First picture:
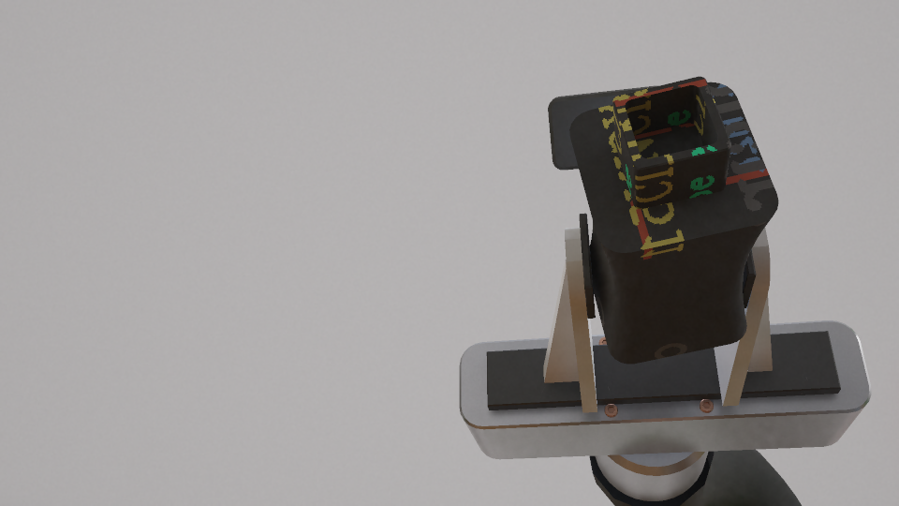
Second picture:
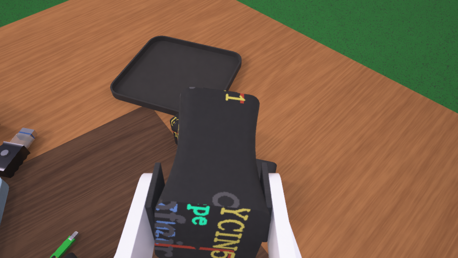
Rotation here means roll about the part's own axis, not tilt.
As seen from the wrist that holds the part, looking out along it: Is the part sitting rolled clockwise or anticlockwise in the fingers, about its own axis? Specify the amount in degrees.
9 degrees clockwise

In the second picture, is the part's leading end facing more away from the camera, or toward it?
away

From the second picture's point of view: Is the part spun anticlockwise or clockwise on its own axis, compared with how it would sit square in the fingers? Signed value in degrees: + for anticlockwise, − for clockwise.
-9
